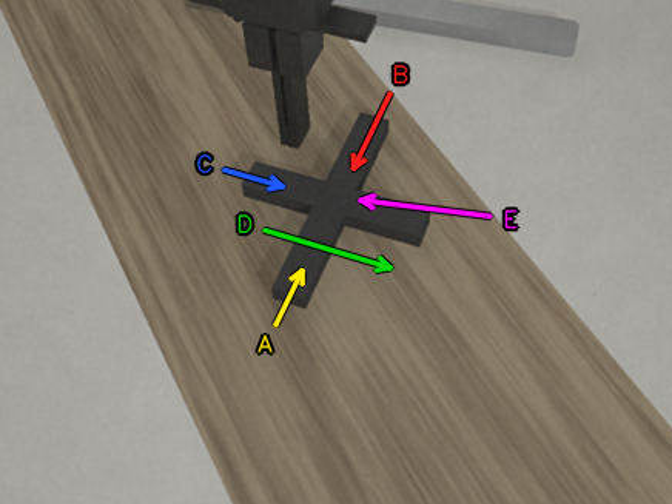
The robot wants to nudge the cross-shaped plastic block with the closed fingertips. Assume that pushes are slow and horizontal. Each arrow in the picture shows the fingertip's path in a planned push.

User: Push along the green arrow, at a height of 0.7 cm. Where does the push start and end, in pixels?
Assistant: From [265, 230] to [390, 267]

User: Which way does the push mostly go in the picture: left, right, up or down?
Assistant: right

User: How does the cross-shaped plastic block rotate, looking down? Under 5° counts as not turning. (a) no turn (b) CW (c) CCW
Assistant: c
